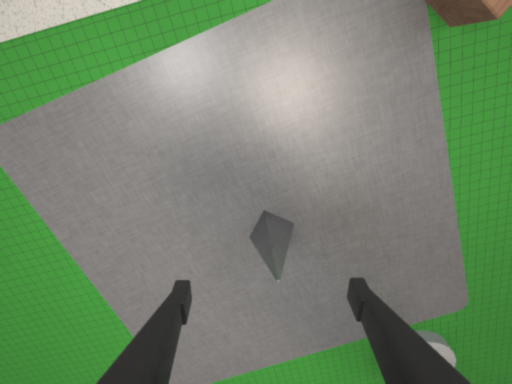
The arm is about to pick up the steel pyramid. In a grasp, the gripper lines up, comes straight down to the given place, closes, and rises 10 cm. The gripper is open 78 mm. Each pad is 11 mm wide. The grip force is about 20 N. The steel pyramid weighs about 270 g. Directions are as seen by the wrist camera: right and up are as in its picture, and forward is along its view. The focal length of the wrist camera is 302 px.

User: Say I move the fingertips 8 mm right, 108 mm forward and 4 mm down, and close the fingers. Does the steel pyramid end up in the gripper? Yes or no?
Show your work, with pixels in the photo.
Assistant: Open fingertips: (227, 254) and (318, 252)
Their height above the table: 57 mm
Way in: clear.
The fingers overlap it by 6 mm from their tips.
They meet a corner or a slope.
That's too steep for friction to hold.
Answer: No

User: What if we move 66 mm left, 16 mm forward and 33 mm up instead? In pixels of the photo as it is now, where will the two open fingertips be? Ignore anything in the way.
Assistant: (77, 221) and (219, 219)

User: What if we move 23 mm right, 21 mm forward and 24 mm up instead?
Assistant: (239, 236) and (376, 234)

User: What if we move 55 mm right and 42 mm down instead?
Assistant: (302, 374) and (457, 371)

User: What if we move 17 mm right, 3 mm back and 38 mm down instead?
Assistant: (225, 371) and (384, 367)
